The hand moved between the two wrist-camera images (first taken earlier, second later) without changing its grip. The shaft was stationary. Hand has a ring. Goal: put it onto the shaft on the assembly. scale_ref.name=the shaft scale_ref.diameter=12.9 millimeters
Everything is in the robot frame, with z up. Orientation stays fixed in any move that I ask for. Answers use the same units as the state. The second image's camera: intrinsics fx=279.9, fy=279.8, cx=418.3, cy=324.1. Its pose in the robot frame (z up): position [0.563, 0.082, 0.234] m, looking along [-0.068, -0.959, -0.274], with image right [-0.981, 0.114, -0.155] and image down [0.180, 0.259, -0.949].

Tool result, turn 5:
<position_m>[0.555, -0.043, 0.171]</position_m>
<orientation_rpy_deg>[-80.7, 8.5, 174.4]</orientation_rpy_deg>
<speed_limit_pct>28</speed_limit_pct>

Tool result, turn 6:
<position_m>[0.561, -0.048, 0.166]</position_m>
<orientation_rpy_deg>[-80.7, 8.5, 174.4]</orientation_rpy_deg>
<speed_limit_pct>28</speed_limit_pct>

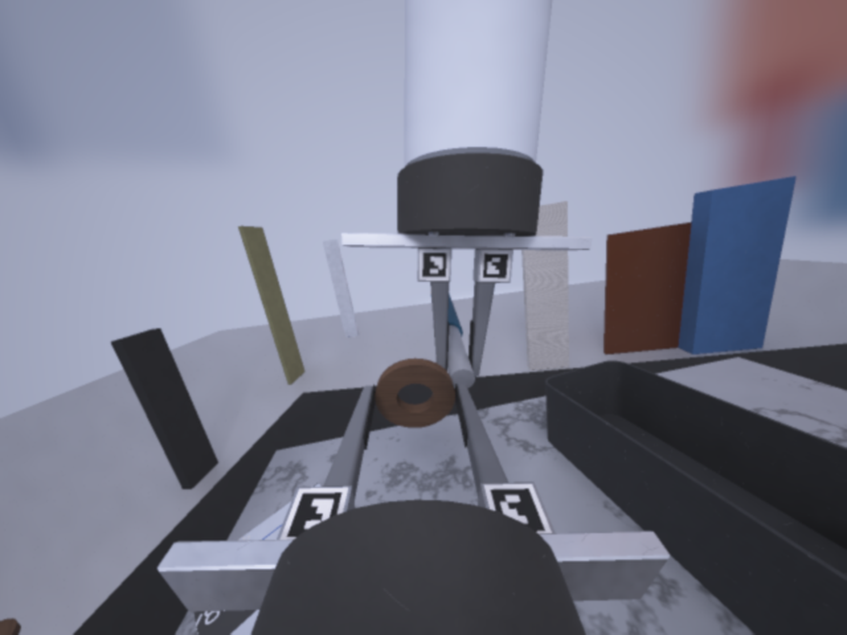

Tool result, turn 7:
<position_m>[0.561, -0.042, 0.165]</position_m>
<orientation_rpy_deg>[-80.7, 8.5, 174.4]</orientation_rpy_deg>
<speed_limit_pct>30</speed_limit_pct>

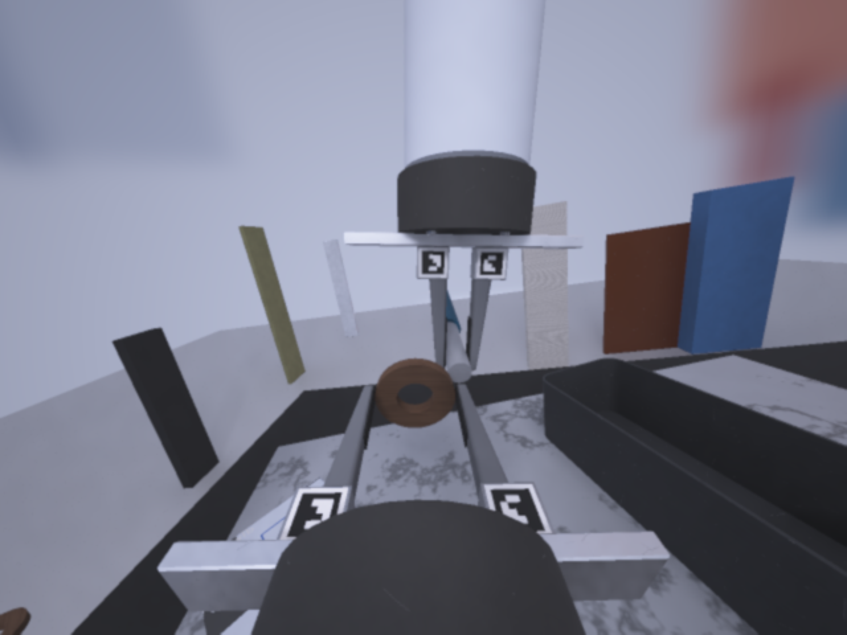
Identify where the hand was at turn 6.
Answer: [0.561, -0.048, 0.166]
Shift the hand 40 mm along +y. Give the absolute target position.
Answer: [0.561, -0.002, 0.165]
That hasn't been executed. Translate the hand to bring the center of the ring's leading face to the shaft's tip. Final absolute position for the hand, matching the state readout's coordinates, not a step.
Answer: [0.535, -0.049, 0.166]
